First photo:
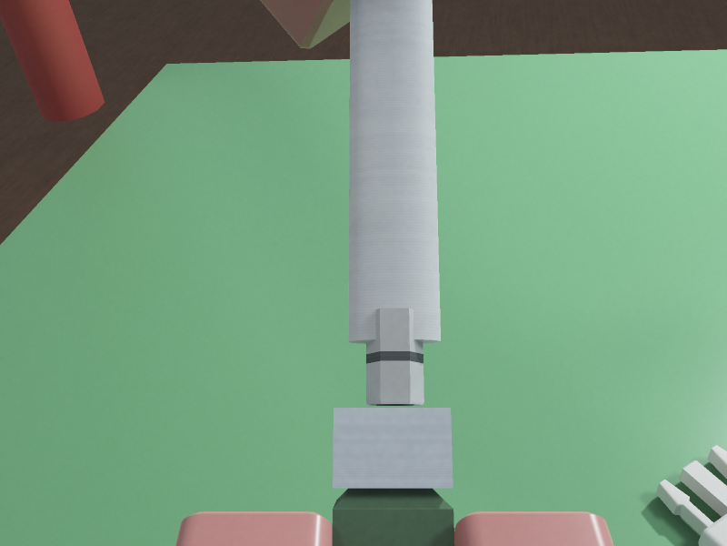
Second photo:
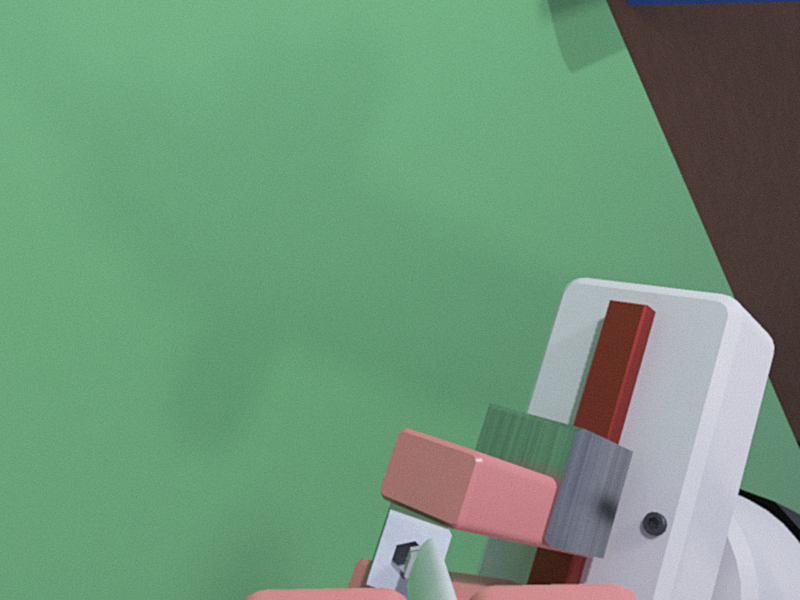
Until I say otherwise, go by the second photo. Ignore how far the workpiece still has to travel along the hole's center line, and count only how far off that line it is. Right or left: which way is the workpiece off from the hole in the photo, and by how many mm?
Right, 2.0 mm

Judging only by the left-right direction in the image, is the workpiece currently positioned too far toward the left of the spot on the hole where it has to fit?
No
